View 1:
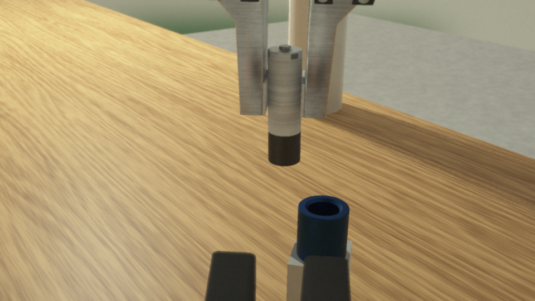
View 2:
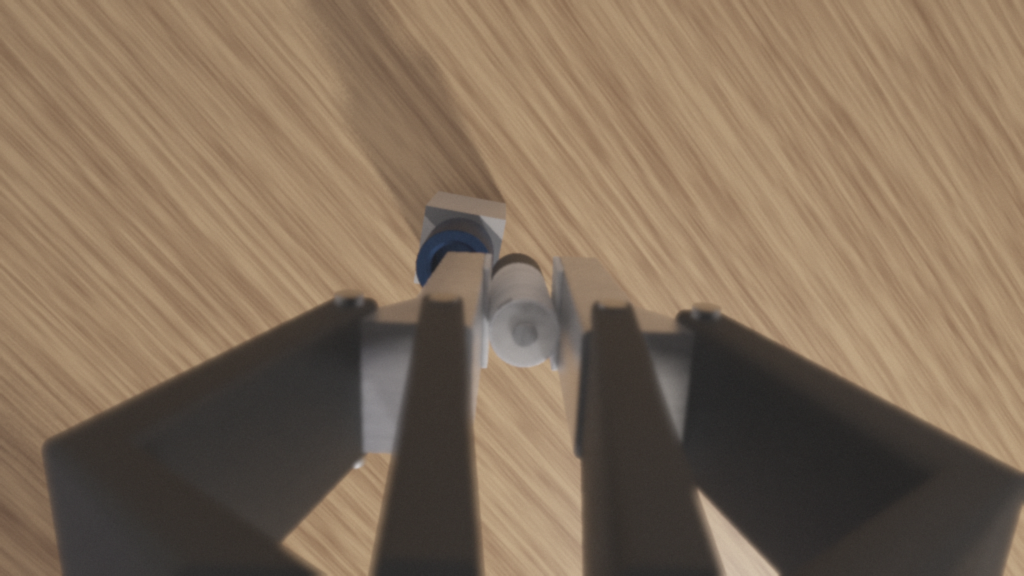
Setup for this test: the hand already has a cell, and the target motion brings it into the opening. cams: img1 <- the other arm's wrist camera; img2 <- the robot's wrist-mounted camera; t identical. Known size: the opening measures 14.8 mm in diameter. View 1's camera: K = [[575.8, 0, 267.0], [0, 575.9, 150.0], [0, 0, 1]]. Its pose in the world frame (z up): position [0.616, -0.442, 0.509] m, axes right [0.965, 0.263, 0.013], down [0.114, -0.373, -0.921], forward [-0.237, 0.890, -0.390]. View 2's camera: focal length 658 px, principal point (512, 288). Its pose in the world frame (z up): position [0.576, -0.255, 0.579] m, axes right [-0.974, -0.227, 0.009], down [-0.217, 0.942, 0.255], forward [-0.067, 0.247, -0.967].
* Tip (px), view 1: (284, 160)
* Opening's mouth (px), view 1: (323, 206)
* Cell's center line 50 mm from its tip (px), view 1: (284, 49)
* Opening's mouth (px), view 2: (453, 268)
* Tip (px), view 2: (516, 278)
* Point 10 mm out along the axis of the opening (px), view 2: (451, 275)
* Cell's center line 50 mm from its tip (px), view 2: (524, 333)
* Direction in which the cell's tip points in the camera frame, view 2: [-0.03, -0.23, 0.97]
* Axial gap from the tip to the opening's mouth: 24.4 mm
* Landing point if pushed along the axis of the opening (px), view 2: (515, 259)
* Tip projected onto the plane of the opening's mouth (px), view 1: (282, 208)
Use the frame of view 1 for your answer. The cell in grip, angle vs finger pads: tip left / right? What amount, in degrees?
Right, 1.5°
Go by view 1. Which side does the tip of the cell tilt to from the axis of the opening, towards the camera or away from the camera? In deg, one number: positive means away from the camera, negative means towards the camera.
1.3
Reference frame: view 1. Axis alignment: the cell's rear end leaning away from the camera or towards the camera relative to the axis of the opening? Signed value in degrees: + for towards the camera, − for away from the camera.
1.3
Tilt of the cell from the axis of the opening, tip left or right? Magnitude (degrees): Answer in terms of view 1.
Right, 1.0°
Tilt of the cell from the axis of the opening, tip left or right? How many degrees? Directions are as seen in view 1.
Right, 1.0°
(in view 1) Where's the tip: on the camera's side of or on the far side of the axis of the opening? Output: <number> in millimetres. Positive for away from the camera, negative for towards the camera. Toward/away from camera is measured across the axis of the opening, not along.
-3.5
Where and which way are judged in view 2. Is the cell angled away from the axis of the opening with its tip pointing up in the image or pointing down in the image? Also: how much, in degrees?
Down, 1.2°
